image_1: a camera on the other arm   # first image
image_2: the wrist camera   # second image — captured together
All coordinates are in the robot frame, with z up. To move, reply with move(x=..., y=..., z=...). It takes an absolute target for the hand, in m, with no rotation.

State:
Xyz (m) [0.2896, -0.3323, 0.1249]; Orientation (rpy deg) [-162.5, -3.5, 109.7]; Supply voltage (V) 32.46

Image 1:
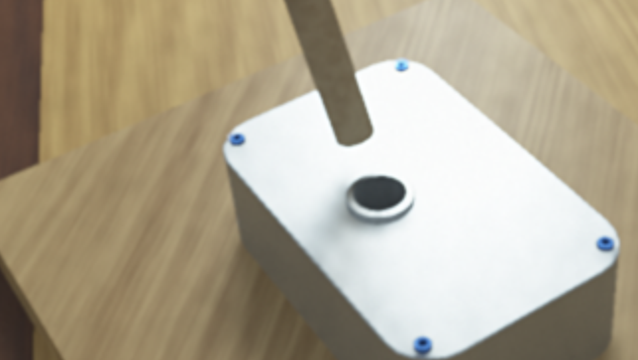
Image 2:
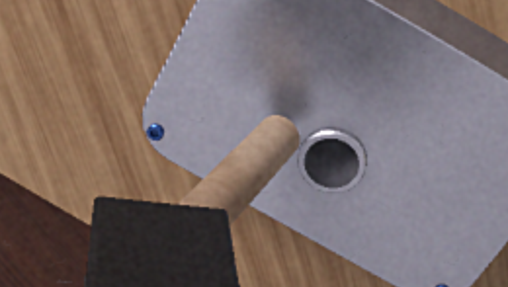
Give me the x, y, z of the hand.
[0.2896, -0.3323, 0.1249]
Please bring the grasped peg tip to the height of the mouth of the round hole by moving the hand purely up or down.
move(x=0.2896, y=-0.3323, z=0.1186)
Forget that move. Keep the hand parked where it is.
move(x=0.2896, y=-0.3323, z=0.1249)
